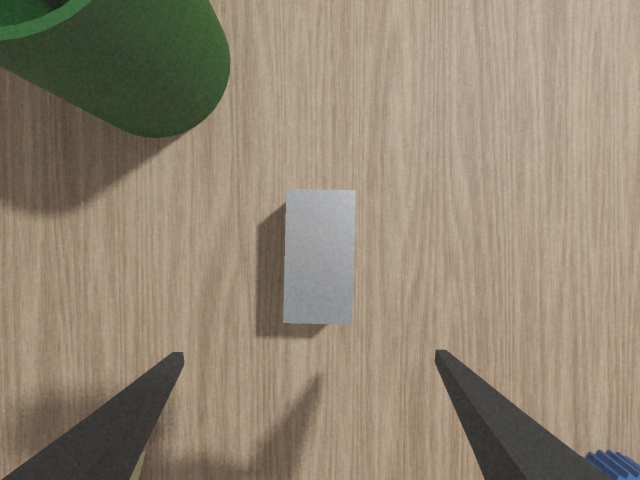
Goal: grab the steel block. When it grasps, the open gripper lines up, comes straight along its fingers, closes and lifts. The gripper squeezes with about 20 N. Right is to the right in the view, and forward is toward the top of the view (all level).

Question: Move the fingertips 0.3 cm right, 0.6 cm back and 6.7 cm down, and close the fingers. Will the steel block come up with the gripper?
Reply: No.

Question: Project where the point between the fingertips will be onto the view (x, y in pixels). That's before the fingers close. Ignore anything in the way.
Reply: (318, 324)

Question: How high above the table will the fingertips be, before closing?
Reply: 1.1 cm

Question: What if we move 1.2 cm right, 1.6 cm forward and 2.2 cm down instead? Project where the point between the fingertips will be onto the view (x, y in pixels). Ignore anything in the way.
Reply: (343, 294)

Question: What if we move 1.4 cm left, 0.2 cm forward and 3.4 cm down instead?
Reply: (278, 324)

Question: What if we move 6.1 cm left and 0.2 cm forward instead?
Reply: (120, 351)

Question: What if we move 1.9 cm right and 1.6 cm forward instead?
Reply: (368, 306)
